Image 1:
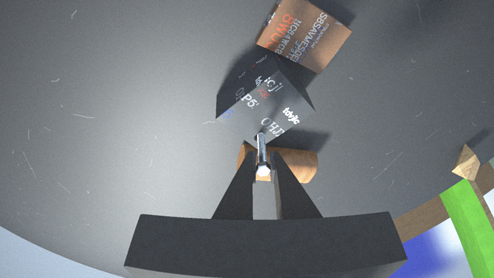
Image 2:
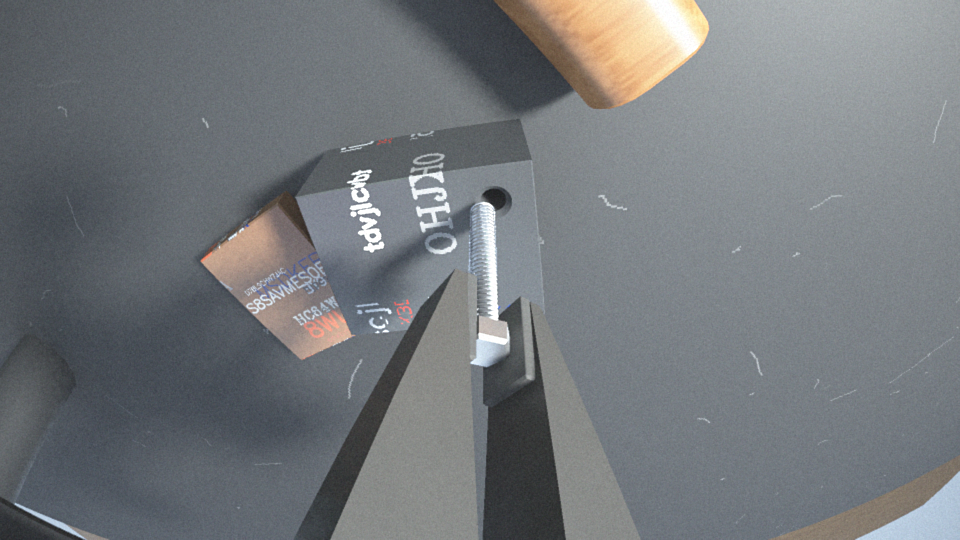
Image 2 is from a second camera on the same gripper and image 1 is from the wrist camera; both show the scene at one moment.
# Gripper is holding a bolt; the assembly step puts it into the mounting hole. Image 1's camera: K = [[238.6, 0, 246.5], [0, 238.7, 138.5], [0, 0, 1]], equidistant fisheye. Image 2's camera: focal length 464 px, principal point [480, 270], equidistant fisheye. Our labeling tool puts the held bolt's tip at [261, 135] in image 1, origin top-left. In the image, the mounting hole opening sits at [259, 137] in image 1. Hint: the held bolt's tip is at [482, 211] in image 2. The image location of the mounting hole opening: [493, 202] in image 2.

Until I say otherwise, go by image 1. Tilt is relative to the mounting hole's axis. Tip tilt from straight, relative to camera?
9° away from the camera.
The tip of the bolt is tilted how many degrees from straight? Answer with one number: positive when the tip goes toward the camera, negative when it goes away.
-9°
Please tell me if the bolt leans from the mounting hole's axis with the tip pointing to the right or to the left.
Right
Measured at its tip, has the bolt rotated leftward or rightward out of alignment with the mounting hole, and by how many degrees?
Rightward, 3°
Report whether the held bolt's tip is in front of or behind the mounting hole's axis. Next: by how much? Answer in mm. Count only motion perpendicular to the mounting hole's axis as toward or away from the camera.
In front, 2.9 mm
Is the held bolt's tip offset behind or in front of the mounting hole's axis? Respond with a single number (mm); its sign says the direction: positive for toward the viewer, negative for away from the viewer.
2.9
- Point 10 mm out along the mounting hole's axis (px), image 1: [260, 146]
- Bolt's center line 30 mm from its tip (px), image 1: [262, 161]
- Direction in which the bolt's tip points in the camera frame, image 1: [0.01, -0.60, 0.80]
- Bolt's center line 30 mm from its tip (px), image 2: [483, 310]
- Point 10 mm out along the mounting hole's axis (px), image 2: [495, 224]
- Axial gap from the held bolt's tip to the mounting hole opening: 0.6 mm
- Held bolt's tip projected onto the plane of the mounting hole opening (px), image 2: [482, 209]
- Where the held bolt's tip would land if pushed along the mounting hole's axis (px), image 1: [260, 134]
